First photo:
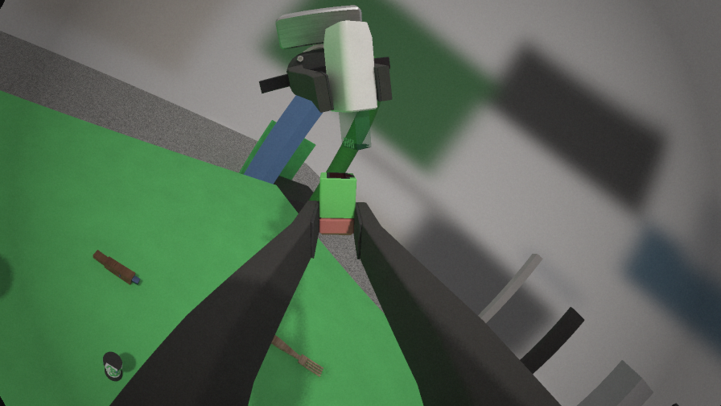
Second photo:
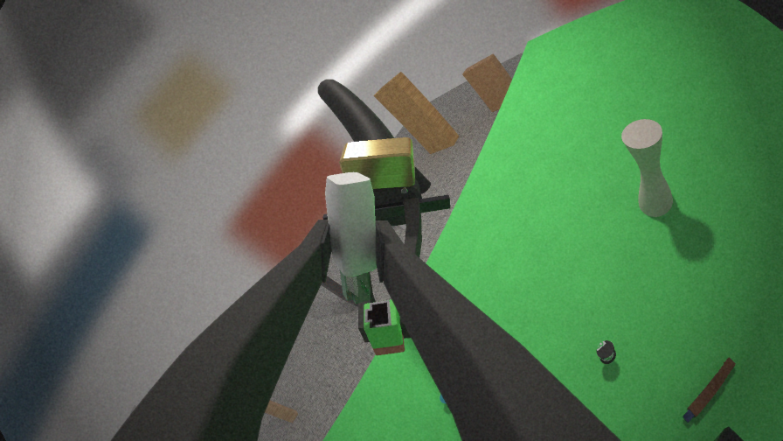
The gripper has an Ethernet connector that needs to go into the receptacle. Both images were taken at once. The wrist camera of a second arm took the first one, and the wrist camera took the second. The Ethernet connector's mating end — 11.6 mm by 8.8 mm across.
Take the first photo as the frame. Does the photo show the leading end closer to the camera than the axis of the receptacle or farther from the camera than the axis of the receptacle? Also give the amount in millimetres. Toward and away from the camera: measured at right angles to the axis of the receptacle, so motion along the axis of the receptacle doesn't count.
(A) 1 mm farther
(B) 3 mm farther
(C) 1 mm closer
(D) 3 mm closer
C

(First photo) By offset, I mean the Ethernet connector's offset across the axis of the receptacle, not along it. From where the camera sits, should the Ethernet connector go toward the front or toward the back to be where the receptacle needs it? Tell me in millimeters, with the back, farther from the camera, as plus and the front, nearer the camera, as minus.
+1 mm

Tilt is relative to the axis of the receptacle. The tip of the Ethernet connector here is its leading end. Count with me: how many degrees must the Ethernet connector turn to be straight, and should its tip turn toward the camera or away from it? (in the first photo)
10 degrees, toward the camera.

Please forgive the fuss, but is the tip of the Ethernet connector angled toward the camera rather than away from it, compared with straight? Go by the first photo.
No

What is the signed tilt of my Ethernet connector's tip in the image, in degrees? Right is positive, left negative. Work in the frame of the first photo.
8°

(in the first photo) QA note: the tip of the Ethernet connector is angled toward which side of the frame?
Right

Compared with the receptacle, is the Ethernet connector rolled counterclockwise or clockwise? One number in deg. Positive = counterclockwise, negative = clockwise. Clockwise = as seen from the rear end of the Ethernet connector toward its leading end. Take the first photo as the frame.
26

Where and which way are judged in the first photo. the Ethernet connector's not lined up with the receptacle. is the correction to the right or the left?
to the left

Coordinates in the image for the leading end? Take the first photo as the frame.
[356, 146]

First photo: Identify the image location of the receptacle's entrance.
[337, 175]

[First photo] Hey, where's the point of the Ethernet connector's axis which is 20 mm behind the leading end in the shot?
[352, 97]

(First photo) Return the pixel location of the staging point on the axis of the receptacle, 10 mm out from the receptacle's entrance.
[338, 151]

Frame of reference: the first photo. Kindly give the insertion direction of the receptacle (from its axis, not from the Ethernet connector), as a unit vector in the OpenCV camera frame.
[-0.06, 0.96, 0.27]

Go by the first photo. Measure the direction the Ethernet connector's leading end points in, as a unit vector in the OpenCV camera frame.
[0.08, 0.90, 0.44]

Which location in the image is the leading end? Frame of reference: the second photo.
[357, 294]

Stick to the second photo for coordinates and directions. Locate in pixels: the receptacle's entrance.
[379, 313]

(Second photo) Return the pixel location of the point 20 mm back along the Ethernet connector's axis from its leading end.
[353, 252]

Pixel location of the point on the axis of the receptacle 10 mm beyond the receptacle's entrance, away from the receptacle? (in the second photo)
[375, 299]

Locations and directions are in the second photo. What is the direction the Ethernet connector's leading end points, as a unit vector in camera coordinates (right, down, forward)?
[0.01, 0.92, 0.39]

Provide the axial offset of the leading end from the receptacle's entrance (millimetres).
12

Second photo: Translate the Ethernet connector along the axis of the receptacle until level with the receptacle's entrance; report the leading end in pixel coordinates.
[364, 312]

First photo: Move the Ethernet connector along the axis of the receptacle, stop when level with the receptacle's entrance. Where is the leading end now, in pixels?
[354, 176]

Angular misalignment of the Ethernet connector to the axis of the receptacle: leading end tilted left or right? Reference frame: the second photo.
Left

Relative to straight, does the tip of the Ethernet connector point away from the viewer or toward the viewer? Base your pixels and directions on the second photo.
toward

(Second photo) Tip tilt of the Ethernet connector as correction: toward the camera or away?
As correction, the tip should be tilted 7° away from the camera.
